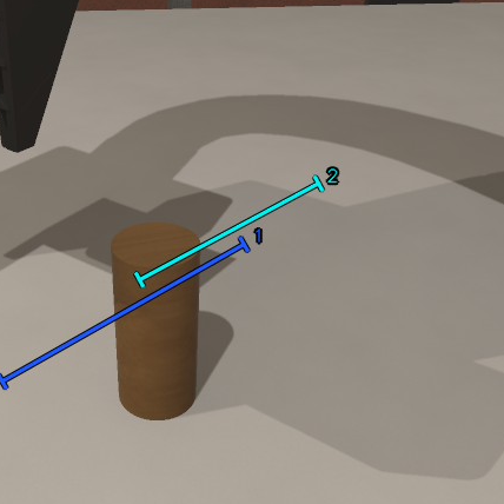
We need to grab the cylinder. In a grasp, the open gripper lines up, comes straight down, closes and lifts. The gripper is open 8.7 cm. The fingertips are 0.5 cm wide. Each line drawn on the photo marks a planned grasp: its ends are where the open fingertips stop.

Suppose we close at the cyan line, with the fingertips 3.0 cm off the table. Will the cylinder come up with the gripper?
No
